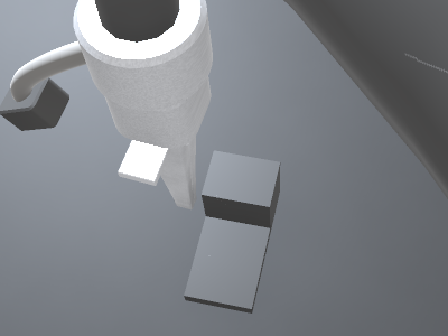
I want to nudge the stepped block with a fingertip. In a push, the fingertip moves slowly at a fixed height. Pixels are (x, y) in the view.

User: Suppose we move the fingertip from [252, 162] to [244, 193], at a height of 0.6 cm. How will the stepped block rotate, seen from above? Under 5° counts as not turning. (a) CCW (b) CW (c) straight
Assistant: c
